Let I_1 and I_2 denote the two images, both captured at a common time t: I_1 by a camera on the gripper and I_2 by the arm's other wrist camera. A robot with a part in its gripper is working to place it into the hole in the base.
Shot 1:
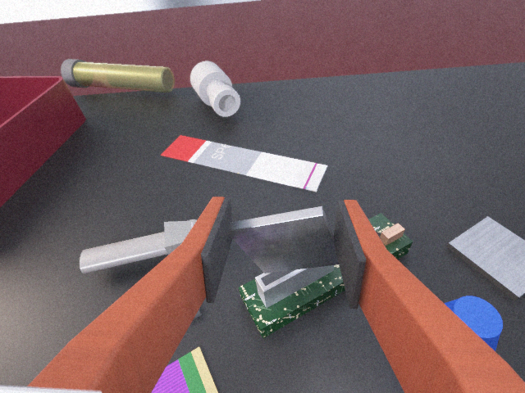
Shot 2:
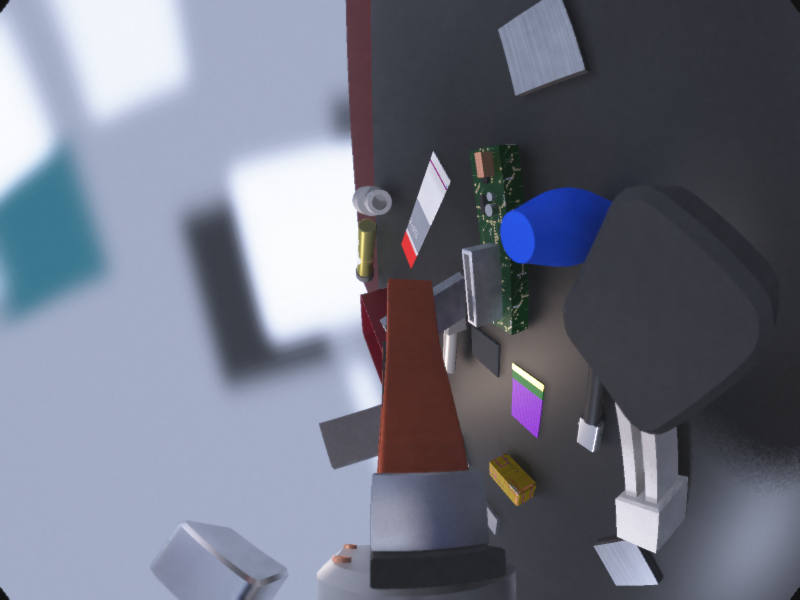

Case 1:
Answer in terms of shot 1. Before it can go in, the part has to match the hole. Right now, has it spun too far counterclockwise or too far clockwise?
clockwise
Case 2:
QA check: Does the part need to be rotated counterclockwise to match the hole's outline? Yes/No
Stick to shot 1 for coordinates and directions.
Yes
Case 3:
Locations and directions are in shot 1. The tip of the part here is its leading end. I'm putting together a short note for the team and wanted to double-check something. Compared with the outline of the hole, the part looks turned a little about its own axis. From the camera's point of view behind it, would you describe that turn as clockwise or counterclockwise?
Clockwise
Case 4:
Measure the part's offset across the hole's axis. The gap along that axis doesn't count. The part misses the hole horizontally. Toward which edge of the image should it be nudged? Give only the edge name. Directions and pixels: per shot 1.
left
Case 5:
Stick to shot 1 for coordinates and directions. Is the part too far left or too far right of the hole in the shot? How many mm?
Right, 2 mm
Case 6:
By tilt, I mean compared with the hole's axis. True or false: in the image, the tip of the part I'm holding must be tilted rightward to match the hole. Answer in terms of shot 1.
False
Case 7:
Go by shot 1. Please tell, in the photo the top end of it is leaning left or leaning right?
left
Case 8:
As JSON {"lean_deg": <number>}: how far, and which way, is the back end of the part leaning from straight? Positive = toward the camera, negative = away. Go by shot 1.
{"lean_deg": 8}
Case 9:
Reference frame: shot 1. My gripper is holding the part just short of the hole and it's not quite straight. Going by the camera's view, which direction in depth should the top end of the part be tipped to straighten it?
Away from the camera
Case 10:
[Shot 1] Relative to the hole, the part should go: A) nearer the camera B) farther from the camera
B
